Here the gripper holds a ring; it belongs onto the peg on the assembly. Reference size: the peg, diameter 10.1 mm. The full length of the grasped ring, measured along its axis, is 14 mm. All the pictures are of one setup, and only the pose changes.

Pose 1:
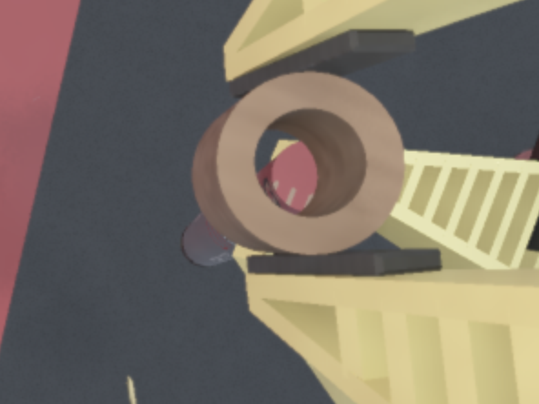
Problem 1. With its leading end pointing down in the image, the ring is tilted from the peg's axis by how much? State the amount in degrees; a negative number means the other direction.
-4
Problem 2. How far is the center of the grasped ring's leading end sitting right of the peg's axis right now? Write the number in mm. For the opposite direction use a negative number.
-8.4

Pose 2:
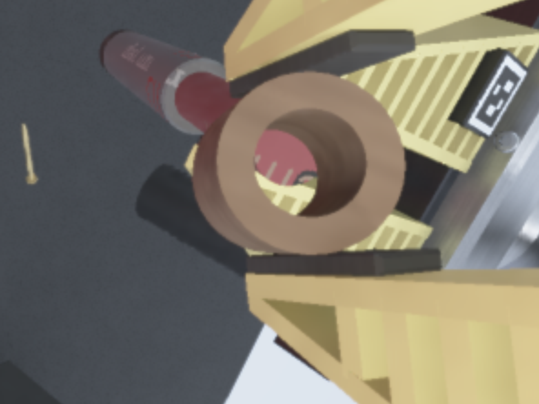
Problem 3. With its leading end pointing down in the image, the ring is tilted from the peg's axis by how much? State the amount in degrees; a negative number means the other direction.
19
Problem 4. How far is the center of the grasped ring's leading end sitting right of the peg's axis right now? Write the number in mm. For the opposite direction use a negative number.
-6.8

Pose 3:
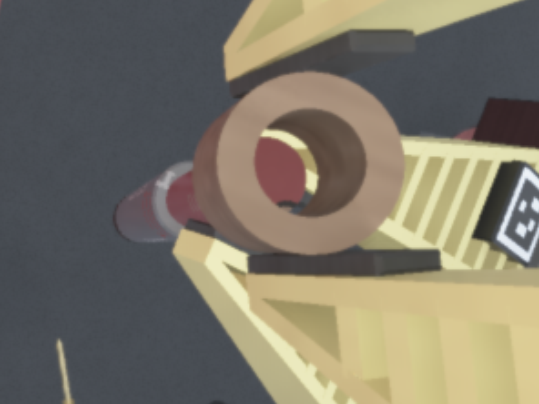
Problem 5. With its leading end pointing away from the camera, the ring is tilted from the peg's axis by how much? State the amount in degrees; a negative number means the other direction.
0
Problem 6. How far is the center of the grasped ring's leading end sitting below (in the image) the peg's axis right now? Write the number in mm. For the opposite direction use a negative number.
0.0
